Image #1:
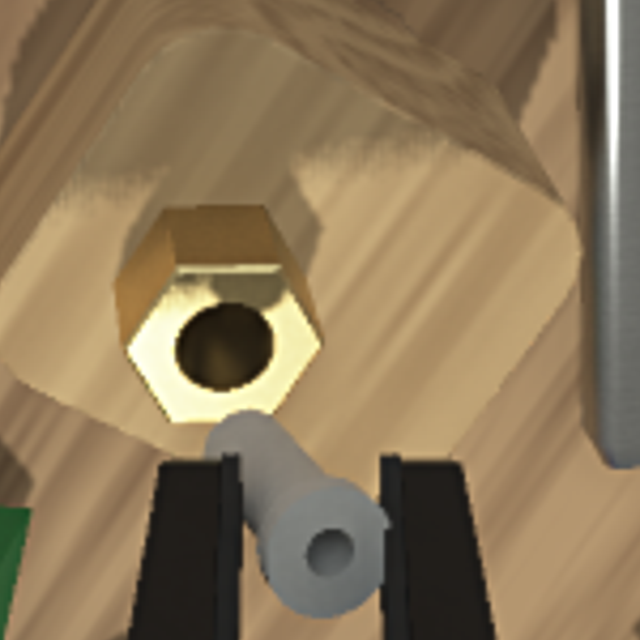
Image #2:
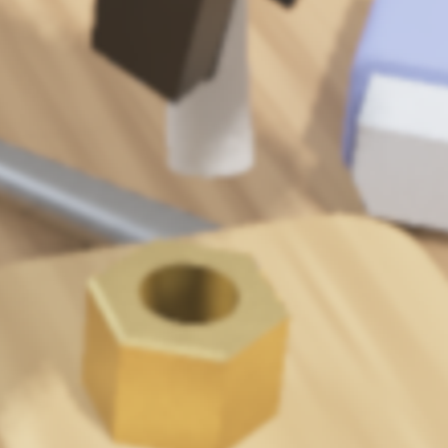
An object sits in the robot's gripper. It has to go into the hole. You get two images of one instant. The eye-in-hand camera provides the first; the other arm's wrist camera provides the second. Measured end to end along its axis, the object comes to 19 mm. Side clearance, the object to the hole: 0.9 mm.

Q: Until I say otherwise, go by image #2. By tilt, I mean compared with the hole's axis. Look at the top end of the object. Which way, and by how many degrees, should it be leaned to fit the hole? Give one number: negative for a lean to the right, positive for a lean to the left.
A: -7°
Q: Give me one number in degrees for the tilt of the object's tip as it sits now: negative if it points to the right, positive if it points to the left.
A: -7°
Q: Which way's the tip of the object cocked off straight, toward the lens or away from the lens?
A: Toward
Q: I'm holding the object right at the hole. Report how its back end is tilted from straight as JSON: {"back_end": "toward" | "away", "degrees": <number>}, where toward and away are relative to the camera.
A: {"back_end": "away", "degrees": 16}
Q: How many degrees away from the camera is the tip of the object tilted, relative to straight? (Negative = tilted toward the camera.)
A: -16°
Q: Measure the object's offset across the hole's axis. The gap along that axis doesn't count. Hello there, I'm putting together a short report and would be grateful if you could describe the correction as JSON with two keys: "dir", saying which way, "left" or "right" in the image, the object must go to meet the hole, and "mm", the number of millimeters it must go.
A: {"dir": "left", "mm": 0.7}
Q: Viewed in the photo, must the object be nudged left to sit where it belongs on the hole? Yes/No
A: Yes
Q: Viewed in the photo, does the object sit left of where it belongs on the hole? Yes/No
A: No
